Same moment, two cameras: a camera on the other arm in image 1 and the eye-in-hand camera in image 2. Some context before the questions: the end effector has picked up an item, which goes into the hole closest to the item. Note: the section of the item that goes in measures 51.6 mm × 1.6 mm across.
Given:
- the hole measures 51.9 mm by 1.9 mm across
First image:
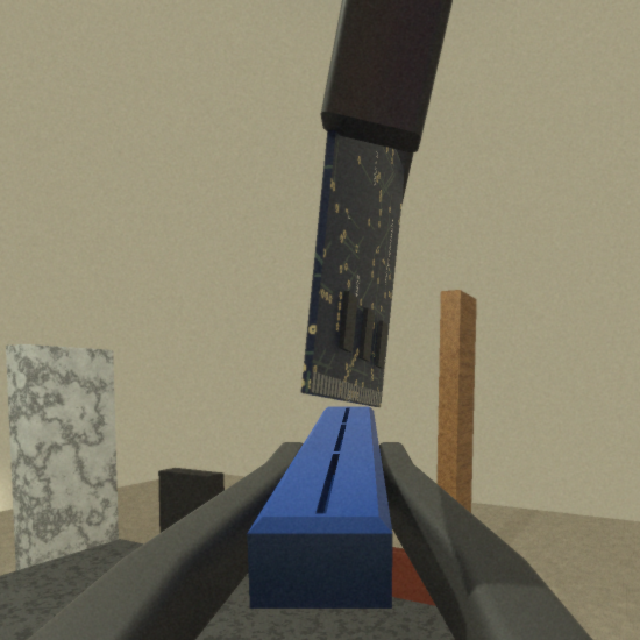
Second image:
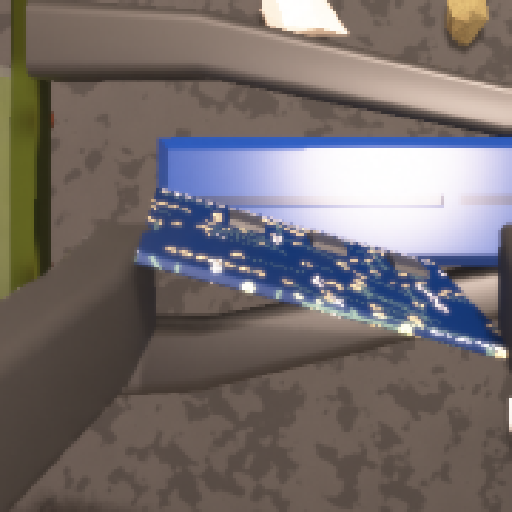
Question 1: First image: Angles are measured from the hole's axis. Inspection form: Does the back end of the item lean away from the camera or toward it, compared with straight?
The back end leans 8° away from the camera.
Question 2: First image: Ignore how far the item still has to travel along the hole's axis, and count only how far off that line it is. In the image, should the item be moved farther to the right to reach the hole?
No
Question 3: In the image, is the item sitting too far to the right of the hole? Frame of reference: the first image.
Yes
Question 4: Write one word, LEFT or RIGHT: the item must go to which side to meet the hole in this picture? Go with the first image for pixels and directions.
LEFT
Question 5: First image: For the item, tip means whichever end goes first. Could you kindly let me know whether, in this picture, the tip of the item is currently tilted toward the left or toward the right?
The tip is tilted toward the left.
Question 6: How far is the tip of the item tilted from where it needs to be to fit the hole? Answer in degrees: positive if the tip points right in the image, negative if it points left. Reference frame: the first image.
-6°
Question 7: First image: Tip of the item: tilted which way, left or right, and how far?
6° to the left
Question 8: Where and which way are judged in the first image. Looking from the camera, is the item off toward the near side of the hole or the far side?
Near side
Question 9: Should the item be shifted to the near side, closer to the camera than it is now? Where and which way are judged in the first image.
No
